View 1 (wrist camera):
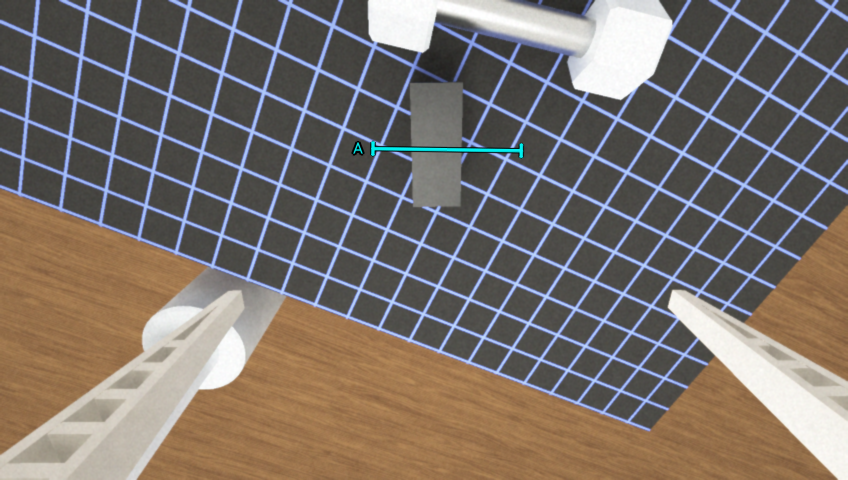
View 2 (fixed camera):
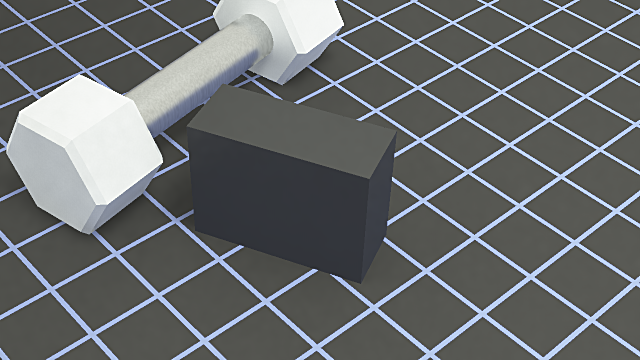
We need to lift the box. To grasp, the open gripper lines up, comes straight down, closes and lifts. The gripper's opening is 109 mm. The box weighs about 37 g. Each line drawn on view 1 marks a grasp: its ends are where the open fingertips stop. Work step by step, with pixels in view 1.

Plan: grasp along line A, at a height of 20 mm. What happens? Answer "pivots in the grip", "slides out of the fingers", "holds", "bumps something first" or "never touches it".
Open fingertips: (372, 148) and (521, 150)
Way in: clear.
The fingers overlap it by 38 mm from their tips.
Width at the pads: 32 mm
Once gripped, the pads press on it head-on.
Weight: about 37 g
Center of mass: (434, 141), 7 mm horizontally from the middle of where it's gripped
The pads can hold that.
Answer: holds
